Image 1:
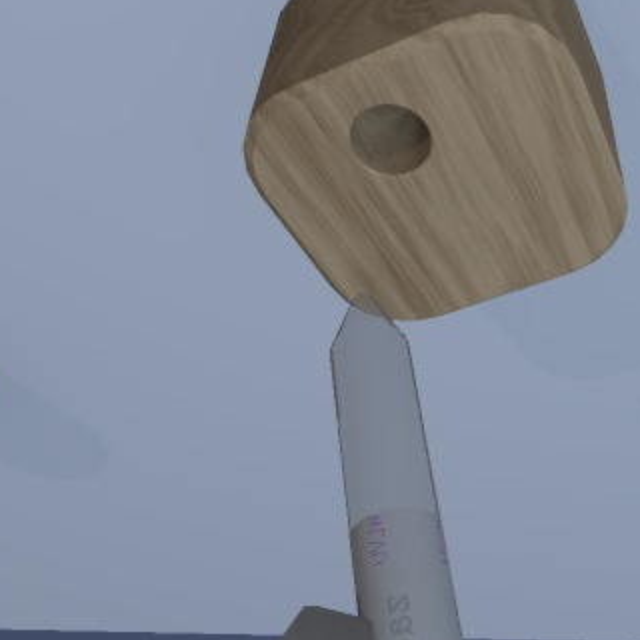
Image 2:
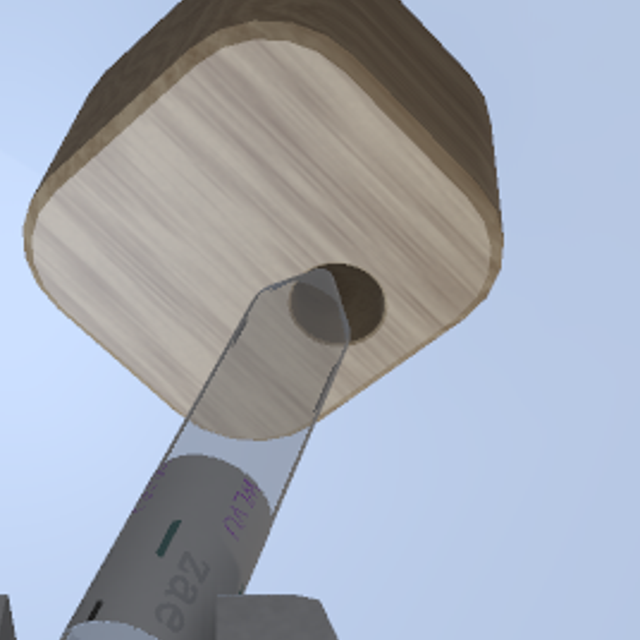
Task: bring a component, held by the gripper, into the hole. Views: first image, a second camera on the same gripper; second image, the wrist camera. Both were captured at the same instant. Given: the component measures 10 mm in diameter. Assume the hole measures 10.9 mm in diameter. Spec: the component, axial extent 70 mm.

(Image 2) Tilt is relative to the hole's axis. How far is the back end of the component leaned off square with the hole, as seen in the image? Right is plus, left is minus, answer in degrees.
-11°

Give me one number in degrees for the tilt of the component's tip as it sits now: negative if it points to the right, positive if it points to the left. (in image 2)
-11°

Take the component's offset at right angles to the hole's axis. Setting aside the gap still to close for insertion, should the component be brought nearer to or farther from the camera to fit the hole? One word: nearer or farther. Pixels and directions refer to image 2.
farther

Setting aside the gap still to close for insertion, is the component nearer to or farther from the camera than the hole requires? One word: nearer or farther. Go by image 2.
nearer
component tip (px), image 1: (362, 299)
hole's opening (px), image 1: (390, 142)
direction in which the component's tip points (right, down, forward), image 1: [-0.21, -0.77, 0.60]
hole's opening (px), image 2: (337, 305)
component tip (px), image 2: (321, 279)
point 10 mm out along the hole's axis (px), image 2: (332, 355)
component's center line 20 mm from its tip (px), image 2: (264, 395)
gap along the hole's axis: 16.7 mm
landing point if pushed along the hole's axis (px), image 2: (331, 199)
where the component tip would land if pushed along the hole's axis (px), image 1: (371, 220)

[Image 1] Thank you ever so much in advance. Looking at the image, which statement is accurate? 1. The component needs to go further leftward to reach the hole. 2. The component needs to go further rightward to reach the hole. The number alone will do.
2

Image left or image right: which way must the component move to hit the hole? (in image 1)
Image right
